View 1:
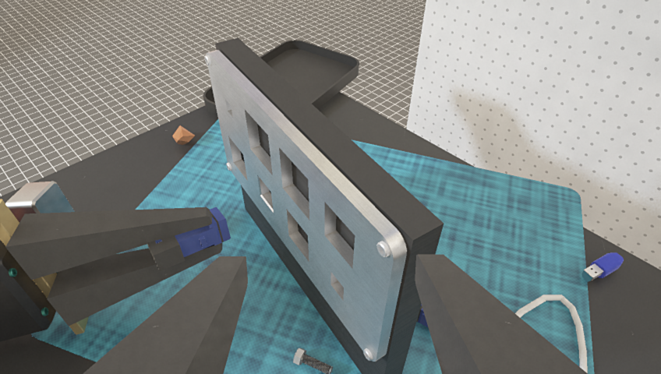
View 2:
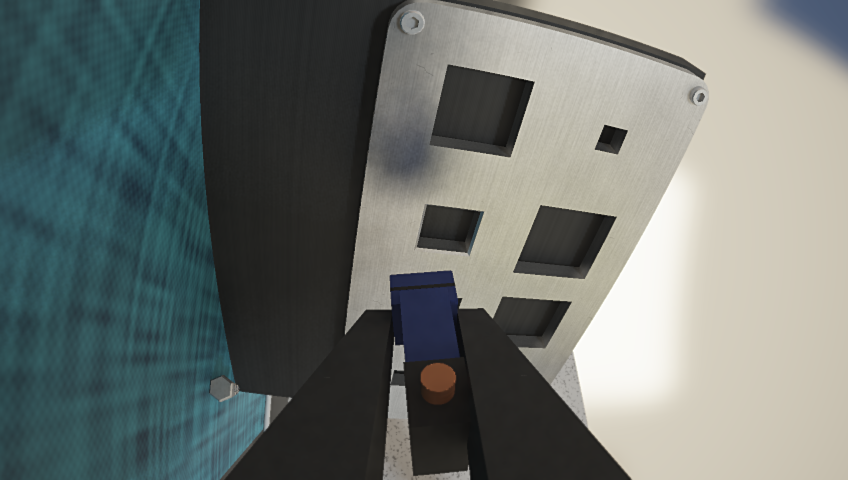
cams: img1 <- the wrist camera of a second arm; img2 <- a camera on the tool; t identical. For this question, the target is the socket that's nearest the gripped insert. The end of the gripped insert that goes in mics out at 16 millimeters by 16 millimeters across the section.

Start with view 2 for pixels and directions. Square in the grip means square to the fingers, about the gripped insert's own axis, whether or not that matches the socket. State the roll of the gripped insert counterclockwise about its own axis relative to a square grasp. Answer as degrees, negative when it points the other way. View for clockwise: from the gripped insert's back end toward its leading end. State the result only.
0
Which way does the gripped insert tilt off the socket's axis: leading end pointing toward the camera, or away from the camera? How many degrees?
toward, 1°
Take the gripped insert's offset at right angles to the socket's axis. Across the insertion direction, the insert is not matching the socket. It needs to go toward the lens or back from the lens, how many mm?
Back from the lens, 4.3 mm.
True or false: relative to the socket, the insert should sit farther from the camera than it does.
True
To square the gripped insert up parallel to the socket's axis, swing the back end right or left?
left
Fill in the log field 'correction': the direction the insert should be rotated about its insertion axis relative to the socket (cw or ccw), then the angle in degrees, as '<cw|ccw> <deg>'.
cw 12
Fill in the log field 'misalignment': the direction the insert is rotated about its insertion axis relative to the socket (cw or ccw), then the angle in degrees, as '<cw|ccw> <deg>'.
ccw 12
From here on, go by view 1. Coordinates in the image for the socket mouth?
[265, 193]
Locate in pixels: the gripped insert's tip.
[223, 222]
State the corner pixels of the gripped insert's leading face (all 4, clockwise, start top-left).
[216, 207], [225, 218], [230, 237], [222, 226]
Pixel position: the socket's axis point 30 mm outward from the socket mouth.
[221, 212]
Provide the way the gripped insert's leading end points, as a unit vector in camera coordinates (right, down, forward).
[0.84, -0.35, 0.42]
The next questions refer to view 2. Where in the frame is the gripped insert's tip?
[421, 293]
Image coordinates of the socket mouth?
[448, 231]
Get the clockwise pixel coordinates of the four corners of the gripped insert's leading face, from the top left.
[390, 274], [450, 270], [449, 309], [394, 314]
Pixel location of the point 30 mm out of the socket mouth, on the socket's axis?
[459, 299]
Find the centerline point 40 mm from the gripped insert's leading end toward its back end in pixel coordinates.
[438, 427]
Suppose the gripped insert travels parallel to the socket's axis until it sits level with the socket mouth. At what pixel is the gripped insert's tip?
[415, 224]
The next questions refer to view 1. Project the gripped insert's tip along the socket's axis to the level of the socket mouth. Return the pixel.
[266, 204]
